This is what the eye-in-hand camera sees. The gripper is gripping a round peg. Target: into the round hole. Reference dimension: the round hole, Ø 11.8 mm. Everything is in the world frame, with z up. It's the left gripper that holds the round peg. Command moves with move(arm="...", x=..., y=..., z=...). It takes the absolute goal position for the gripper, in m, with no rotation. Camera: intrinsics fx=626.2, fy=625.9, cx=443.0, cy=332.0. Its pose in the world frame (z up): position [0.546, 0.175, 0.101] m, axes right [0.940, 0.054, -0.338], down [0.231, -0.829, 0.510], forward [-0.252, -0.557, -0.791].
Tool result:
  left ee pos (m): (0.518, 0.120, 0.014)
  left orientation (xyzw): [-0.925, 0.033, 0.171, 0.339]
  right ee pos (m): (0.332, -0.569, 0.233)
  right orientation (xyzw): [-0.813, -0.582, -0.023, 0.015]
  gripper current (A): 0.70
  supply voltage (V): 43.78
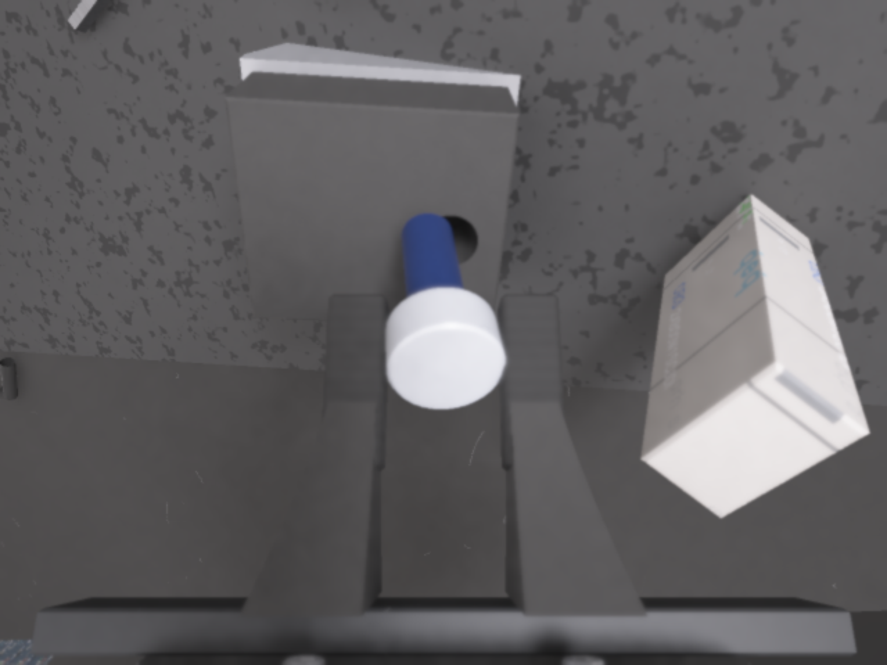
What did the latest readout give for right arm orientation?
[-0.813, -0.582, -0.023, 0.015]
